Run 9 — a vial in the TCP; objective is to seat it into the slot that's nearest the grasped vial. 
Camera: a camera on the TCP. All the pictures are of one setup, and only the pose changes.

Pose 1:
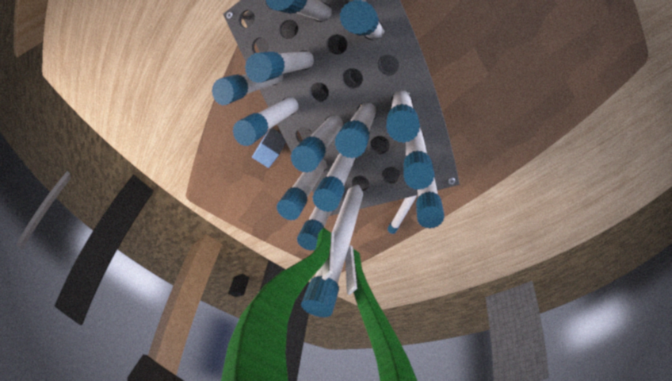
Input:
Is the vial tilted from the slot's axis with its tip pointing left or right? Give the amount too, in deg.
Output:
0.0 degrees
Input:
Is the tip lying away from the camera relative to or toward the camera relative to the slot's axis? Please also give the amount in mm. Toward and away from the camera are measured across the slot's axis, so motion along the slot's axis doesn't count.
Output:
away, 2.9 mm
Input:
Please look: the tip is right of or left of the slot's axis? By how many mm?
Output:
left, 1.3 mm
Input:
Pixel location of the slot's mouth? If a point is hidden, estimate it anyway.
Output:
(360,183)
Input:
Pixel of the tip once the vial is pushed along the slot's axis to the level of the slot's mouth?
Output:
(357,186)

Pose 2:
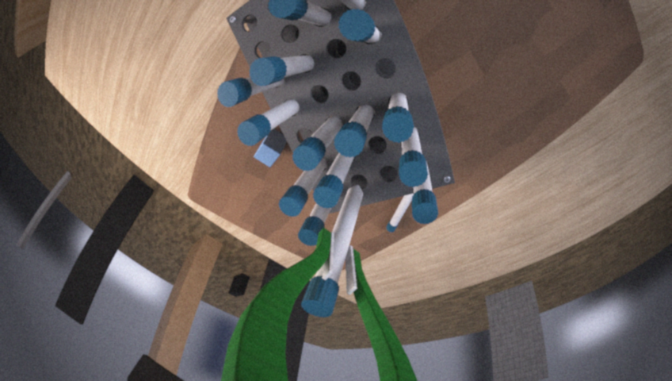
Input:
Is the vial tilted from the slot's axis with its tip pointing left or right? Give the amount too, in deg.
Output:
0.0 degrees
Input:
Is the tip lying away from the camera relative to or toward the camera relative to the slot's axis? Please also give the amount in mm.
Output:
0.0 mm
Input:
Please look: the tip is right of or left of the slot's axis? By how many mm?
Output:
0.0 mm
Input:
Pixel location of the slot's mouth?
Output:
(358,182)
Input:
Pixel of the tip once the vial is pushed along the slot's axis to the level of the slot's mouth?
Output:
(358,182)

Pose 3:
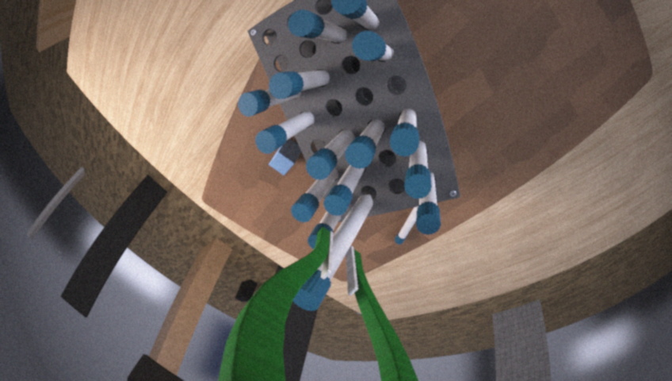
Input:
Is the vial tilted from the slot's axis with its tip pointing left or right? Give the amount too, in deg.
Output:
right, 5.1 degrees
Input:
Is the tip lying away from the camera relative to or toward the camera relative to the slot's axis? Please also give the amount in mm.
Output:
toward, 4.6 mm
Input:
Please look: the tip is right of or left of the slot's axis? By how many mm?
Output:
right, 1.3 mm
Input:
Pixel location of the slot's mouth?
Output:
(368,193)
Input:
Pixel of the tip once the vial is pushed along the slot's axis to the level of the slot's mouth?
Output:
(371,189)

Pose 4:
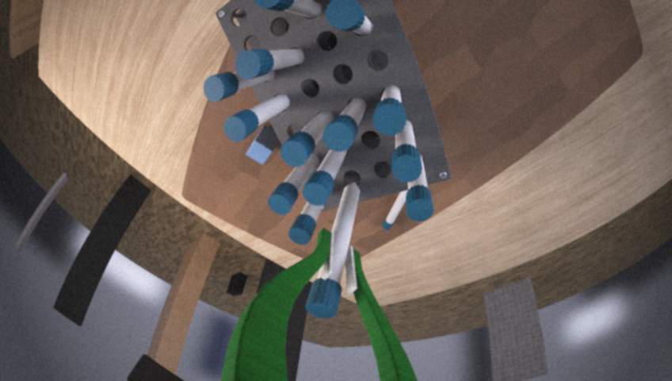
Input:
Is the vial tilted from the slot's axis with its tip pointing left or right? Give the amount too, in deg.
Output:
left, 2.0 degrees
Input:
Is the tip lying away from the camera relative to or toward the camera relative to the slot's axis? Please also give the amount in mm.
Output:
away, 2.6 mm
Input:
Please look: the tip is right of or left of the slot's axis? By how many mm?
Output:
right, 2.5 mm
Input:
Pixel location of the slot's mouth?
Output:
(351,178)
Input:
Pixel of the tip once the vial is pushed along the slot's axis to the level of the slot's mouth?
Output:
(354,182)

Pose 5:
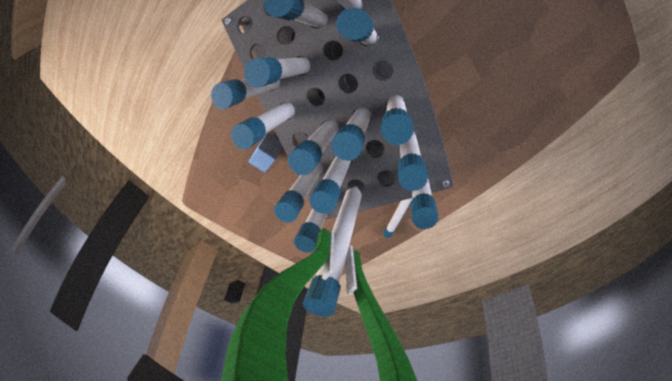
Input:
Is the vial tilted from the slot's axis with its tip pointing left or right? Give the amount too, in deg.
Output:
left, 0.1 degrees
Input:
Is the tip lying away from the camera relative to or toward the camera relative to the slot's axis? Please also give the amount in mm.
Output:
away, 0.2 mm
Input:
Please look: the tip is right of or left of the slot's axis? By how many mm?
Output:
right, 0.1 mm
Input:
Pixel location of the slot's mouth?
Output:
(355,187)
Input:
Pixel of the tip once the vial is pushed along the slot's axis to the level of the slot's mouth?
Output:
(355,187)

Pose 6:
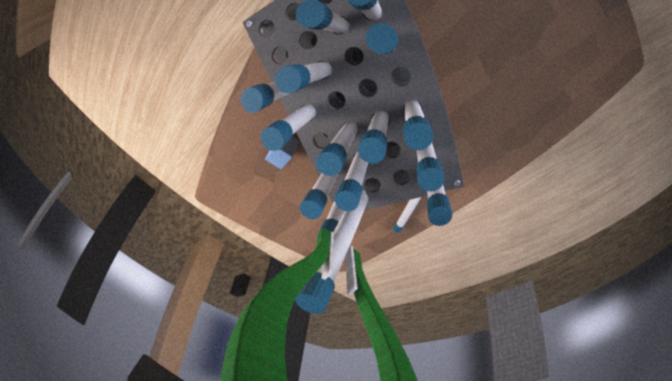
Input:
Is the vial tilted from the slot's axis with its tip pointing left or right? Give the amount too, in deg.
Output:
right, 4.6 degrees
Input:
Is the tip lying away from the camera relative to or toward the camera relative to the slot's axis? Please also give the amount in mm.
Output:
toward, 0.8 mm
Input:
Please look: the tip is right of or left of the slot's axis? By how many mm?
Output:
left, 5.8 mm
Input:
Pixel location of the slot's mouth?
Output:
(372,185)
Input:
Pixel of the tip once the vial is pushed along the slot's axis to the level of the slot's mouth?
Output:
(365,182)

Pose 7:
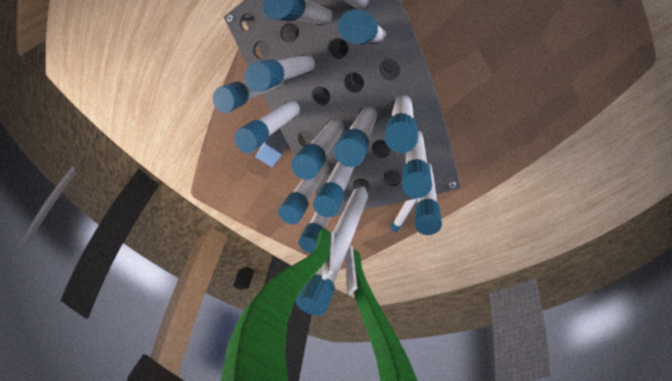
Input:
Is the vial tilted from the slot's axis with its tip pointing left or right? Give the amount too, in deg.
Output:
right, 3.1 degrees
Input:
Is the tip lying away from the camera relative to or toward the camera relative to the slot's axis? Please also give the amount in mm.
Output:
away, 0.5 mm
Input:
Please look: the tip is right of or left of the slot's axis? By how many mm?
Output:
right, 1.5 mm
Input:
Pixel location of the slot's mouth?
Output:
(361,186)
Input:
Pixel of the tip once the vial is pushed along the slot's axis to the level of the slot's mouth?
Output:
(363,187)

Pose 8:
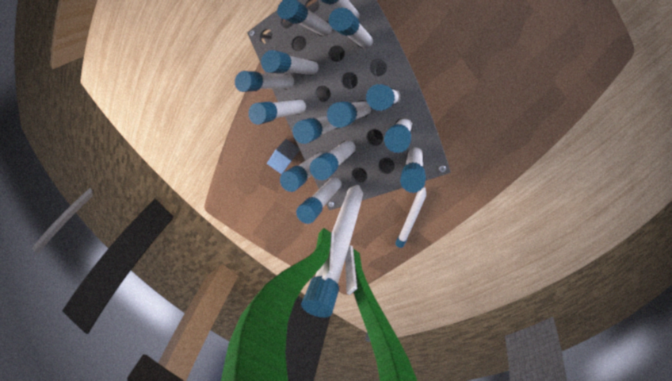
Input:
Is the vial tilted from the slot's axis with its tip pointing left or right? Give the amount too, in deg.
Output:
left, 4.6 degrees
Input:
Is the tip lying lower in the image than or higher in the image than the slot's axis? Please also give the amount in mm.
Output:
lower, 2.1 mm
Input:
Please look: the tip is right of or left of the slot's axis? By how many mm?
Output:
right, 3.3 mm
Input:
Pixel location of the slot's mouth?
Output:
(359,175)
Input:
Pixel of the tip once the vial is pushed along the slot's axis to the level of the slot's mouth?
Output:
(363,178)
